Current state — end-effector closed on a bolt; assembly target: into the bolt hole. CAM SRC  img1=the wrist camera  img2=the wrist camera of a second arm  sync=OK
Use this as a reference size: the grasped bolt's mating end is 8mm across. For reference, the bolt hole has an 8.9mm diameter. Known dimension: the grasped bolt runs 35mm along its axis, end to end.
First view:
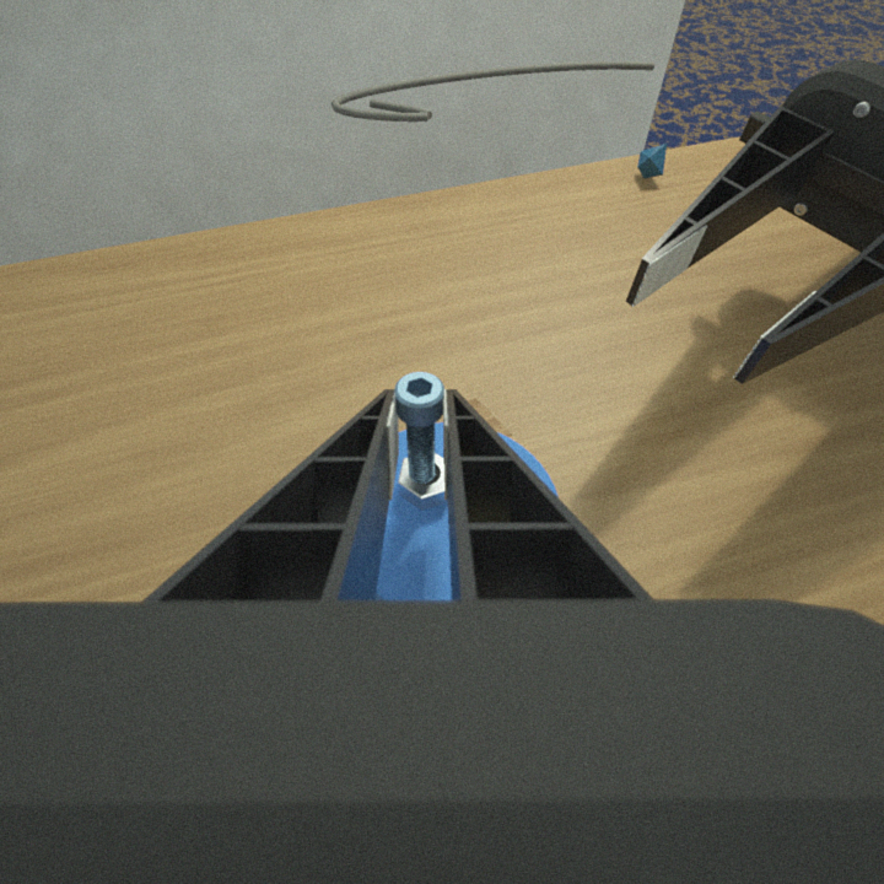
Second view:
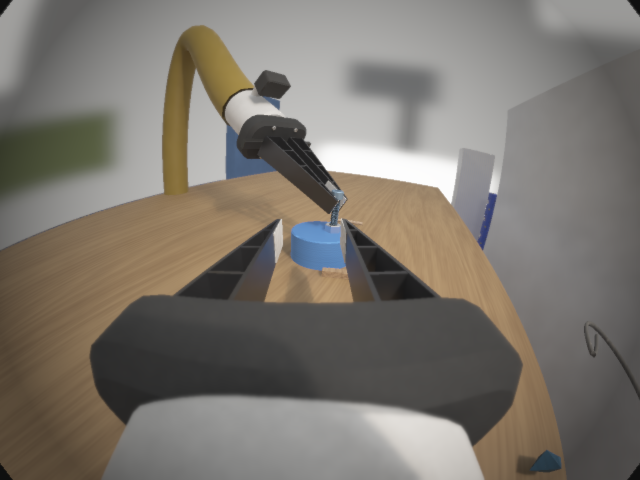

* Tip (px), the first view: (421, 473)
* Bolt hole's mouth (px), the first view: (426, 472)
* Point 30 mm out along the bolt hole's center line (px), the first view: (424, 406)
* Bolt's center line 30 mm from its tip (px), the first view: (419, 402)
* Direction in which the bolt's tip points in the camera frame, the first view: [-0.01, 0.64, 0.77]
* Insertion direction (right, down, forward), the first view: [-0.01, 0.60, 0.80]
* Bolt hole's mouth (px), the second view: (333, 224)
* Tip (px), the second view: (333, 223)
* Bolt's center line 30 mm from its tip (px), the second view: (337, 195)
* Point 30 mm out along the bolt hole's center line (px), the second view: (335, 196)
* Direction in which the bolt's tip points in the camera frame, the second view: [-0.10, 0.91, 0.40]
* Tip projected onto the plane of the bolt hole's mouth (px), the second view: (333, 224)
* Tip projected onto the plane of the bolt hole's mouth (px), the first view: (421, 473)
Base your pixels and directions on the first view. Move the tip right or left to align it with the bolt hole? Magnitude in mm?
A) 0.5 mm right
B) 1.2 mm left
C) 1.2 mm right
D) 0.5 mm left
C
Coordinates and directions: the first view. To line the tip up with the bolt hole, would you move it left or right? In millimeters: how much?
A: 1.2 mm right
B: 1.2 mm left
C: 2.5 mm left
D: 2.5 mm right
A
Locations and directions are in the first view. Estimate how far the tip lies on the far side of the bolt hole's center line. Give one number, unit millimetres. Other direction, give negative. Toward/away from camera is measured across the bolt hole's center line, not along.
-0.3
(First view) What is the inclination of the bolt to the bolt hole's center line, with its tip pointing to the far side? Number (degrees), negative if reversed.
-2.7
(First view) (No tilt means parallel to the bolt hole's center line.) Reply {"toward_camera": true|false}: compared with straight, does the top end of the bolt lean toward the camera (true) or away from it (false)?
{"toward_camera": false}
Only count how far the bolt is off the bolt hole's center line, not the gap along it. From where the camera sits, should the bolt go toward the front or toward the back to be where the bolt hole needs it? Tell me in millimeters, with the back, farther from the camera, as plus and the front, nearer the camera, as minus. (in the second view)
-1.2 mm
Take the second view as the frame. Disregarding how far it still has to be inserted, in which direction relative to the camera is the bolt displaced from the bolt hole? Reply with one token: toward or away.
away
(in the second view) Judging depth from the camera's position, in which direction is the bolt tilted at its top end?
Toward the camera's position
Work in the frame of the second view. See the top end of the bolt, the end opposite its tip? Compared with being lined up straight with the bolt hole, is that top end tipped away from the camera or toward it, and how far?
Toward the camera, 1.6 degrees.
